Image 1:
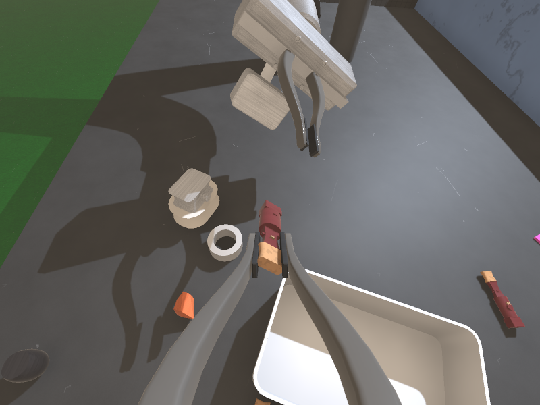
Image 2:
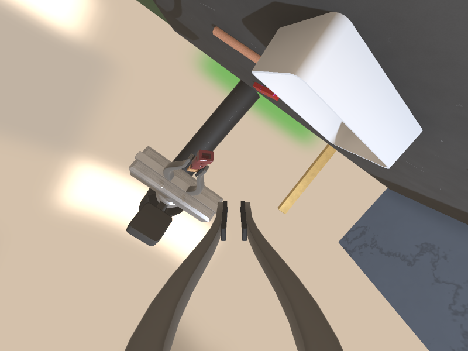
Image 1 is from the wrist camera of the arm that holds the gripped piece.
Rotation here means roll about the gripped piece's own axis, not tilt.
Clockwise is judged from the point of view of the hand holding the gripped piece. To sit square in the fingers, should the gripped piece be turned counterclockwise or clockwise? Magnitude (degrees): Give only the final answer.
31° counterclockwise
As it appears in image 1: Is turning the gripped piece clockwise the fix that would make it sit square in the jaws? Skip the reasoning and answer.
No
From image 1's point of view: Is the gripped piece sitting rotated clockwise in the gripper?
Yes
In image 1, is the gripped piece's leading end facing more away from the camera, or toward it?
Away
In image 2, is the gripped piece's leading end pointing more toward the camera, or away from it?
Toward
